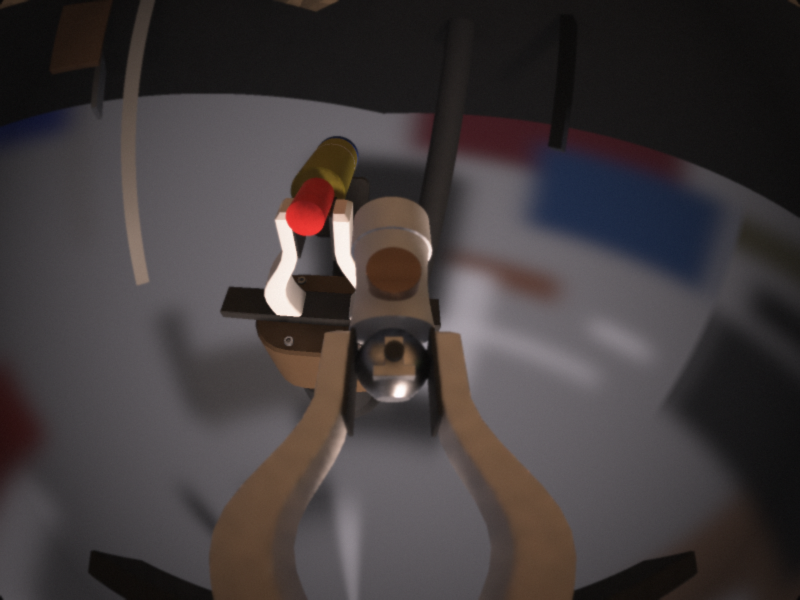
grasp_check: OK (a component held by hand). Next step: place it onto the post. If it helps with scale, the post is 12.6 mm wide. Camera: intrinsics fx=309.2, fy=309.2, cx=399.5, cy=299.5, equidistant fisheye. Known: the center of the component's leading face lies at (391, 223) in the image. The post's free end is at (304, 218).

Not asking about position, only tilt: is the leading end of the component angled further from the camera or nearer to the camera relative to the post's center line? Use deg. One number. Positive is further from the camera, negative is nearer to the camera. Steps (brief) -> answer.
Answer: If it were straight, the component would be seen about 30° from end-on
It's seen about 47° from end-on
Its tail end leans 47 - 30 = 17° further from the camera, so its leading end points nearer to the camera
Answer: -17
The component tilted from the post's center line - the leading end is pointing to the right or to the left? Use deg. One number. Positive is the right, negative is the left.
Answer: -6
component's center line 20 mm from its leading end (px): (391, 281)
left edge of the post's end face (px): (285, 214)
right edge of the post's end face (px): (324, 223)
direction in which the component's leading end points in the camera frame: [-0.02, -0.88, 0.48]
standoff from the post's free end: 3.3 mm
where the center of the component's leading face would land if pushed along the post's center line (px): (391, 218)
